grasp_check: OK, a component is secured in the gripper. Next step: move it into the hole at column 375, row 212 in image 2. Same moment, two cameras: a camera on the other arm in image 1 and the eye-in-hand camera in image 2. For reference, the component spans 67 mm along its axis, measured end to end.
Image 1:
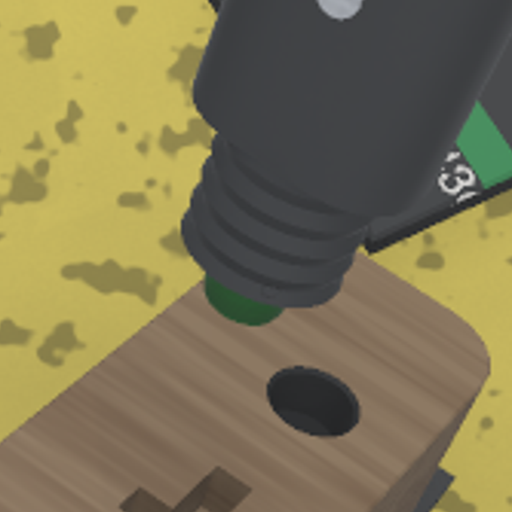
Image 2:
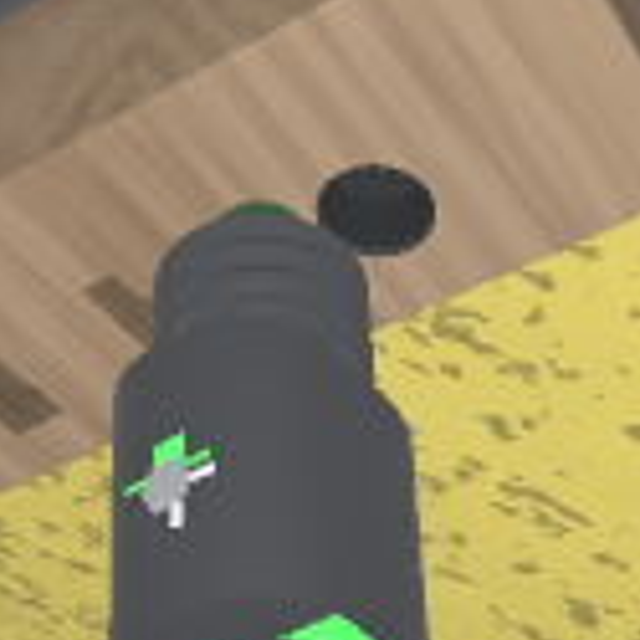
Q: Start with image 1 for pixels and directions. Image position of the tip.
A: (240, 299)
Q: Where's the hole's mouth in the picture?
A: (313, 401)
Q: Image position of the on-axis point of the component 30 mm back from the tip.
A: (350, 50)
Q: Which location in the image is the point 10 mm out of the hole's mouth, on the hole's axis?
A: (343, 335)
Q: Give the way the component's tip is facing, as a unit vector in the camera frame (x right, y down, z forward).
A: [-0.31, 0.61, 0.73]
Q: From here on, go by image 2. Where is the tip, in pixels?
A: (260, 238)
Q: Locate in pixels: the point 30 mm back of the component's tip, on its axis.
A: (269, 518)
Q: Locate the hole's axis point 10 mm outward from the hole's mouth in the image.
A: (373, 295)
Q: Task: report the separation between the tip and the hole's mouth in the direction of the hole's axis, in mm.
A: 10.2 mm
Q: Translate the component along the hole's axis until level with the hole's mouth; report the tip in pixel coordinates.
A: (266, 152)
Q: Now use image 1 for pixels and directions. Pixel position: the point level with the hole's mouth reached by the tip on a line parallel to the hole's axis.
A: (215, 368)
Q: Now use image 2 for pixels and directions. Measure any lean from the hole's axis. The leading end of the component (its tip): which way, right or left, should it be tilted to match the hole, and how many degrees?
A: Right, 4.3°
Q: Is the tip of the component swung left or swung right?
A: It's swung left.
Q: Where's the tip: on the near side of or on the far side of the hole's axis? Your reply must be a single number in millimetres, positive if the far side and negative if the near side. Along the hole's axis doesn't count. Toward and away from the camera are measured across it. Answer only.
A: -5.8
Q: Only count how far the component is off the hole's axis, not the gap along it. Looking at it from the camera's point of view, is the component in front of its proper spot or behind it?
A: front
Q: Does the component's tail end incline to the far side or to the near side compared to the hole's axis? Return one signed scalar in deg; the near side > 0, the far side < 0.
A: 1.5
